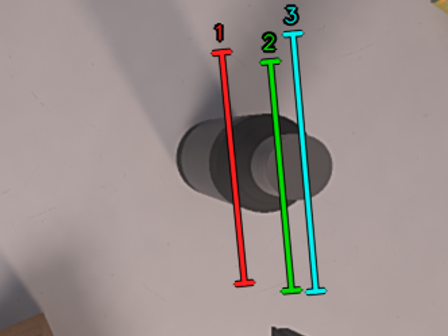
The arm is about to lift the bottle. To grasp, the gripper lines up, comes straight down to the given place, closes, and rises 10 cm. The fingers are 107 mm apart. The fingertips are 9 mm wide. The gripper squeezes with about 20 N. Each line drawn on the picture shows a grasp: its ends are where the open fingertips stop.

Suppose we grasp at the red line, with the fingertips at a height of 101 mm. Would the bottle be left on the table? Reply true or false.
true
